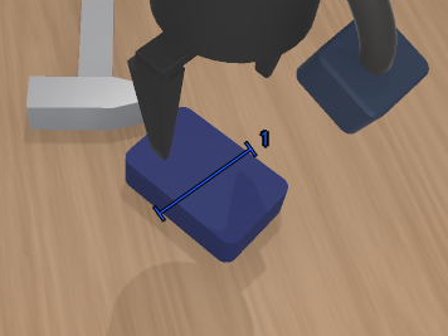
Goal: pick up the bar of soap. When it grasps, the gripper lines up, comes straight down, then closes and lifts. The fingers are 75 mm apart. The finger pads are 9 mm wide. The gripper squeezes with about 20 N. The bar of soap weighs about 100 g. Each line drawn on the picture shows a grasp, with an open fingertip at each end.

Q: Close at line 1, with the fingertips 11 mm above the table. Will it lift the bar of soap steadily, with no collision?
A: Yes.
